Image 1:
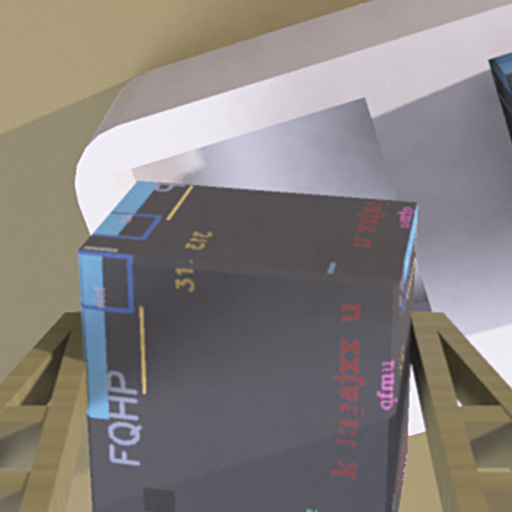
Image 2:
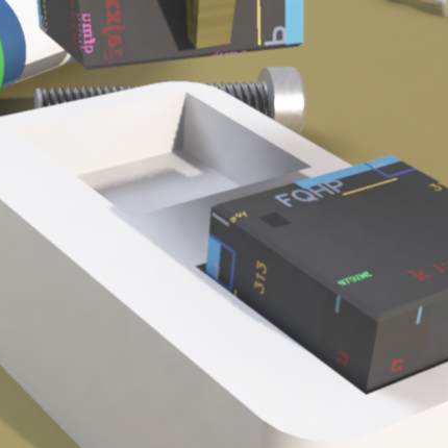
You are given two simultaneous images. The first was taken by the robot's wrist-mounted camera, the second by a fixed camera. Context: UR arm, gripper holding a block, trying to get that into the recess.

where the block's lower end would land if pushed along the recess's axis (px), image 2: (158,148)
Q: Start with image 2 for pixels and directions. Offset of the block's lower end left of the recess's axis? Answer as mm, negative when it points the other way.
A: 0
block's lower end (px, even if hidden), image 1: (275,316)
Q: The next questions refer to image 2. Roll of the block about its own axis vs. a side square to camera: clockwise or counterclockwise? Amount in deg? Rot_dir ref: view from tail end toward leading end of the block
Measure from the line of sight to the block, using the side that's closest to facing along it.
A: counterclockwise, 15.7°
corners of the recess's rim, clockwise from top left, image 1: (111,174), (364,96), (439,333), (196,401)
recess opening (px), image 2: (160,148)
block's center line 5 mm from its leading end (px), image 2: (162,10)
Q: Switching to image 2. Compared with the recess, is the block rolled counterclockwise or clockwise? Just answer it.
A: clockwise
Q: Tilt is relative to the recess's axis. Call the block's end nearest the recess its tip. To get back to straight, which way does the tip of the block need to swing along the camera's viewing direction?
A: Away from the camera
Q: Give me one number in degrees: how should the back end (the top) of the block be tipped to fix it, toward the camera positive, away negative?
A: +9.1°
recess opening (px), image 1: (277,255)
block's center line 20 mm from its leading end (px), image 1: (242,393)
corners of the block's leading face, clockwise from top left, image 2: (43,32), (227,13), (297,46), (87,69)
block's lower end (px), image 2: (163,39)
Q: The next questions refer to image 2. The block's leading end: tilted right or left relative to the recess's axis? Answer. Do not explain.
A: right
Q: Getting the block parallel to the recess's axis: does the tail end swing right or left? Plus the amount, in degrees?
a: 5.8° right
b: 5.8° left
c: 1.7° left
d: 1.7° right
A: a
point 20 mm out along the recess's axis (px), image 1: (275,310)
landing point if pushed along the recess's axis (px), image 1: (277,258)
